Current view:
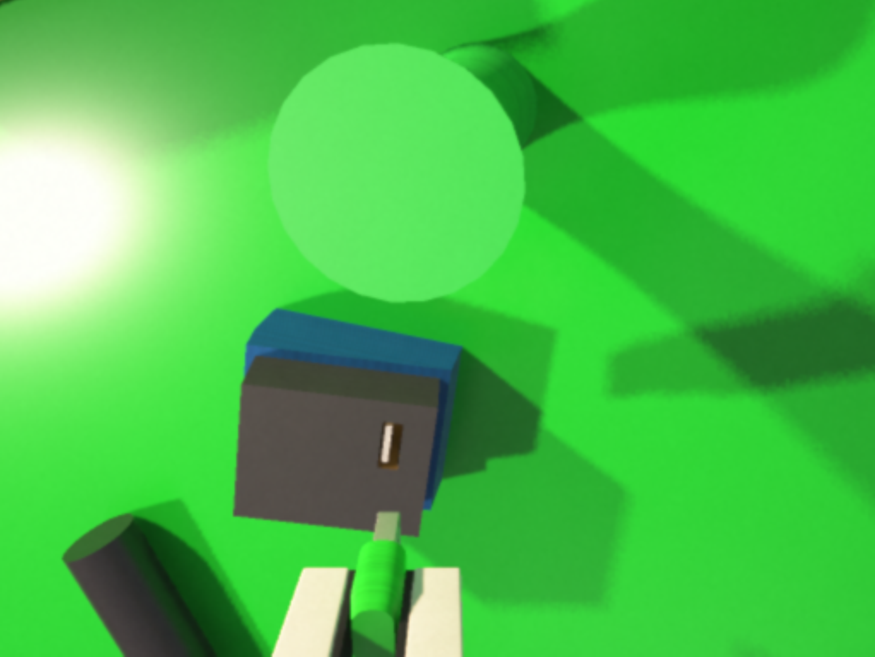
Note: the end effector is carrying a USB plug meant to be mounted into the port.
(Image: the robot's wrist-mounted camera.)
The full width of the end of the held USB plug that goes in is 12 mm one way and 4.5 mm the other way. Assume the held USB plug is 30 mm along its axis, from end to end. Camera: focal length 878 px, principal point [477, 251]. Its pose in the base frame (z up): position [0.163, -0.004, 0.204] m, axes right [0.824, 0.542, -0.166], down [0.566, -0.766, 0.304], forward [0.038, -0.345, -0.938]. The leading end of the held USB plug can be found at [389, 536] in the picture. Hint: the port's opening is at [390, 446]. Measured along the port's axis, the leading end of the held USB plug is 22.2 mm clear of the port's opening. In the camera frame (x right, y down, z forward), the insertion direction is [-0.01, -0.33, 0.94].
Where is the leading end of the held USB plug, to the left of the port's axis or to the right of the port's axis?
Right
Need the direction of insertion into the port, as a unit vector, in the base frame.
[-0.16, -0.08, -0.98]
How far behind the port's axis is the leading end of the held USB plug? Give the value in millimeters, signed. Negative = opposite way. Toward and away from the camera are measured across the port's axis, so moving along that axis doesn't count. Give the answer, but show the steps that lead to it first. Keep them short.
Tip at [389, 536], port at [390, 446]
Gap along the axis ≈ 22.2 mm
Pushed straight in, it lands at [397, 475]
Its miss has a component of 28.1 px away from the viewer
Scale that way ≈ 3.71 px/mm
Offset = 28.1 / 3.71 = 7.6 mm
=> 7.6
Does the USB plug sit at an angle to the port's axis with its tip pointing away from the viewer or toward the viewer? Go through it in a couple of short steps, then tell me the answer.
If it were straight, the USB plug would be seen about 38° from end-on
It's seen about 36° from end-on
Its rear end leans 38 - 36 = 2° toward the viewer, so its tip points away from the viewer
=> Away
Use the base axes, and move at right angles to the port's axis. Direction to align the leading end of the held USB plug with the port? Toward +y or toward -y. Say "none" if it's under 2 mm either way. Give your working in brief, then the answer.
Move to the right ≈ -2.7 mm, along [0.90, 0.41, -0.18]
Move away from the viewer ≈ -7.6 mm, along [0.41, -0.91, 0.00]
y: -2.7 × 0.41 + -7.6 × -0.91 = 5.8 mm
=> +y
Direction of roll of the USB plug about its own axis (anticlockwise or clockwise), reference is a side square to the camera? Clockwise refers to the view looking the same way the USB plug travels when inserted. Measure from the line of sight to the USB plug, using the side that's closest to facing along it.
Anticlockwise
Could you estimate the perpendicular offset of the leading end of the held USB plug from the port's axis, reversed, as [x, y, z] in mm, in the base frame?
[-5.6, 5.8, 0.5]
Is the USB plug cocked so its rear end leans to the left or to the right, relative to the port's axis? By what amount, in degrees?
Left, 1 degree
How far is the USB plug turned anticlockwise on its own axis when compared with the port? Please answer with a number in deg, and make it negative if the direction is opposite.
8
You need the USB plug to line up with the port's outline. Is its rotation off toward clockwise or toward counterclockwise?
It's off toward counterclockwise.
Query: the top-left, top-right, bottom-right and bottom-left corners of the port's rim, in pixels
[382, 421], [403, 424], [397, 470], [377, 467]
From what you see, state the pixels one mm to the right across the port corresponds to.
4.3
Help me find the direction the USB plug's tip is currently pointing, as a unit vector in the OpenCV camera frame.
[0.00, -0.30, 0.95]
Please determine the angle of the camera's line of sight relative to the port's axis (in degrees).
32 degrees
